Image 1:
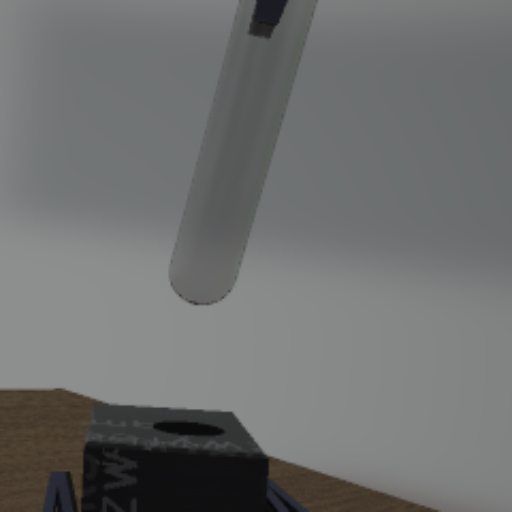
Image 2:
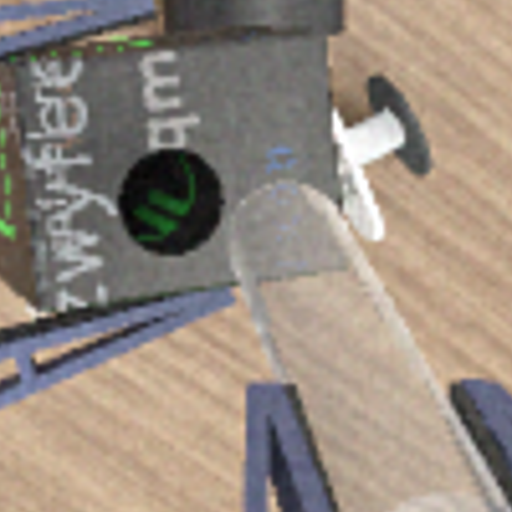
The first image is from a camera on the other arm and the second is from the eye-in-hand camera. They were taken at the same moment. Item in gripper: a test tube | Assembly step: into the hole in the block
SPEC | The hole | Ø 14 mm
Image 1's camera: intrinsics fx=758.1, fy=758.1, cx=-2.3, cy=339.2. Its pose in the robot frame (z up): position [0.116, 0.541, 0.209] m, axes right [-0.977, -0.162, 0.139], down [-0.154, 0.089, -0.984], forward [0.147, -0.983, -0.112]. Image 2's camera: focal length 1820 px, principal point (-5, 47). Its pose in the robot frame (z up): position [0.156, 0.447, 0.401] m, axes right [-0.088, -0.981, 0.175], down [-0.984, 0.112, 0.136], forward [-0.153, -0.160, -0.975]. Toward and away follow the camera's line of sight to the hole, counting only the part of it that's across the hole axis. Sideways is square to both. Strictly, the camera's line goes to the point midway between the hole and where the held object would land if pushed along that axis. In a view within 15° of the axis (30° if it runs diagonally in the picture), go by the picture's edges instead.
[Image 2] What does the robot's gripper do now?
Swing the test tube's back end 14 degrees up in the image and 4 degrees farther from the camera, pivoting on its leading end. Shift the test tube 2.7 mm down in the image and 5.5 mm closer to the camera. Then slide it straight in.
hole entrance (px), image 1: (188, 428)
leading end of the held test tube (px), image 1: (194, 303)
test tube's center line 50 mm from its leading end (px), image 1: (266, 43)
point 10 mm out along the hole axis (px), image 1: (191, 378)
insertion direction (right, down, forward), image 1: [-0.03, 0.99, 0.09]
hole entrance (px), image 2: (171, 202)
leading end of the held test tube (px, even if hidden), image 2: (278, 222)
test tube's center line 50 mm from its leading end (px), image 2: (364, 406)
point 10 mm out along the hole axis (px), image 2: (192, 211)
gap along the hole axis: 24.6 mm
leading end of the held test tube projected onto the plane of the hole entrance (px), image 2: (217, 198)
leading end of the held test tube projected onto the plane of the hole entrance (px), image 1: (187, 422)
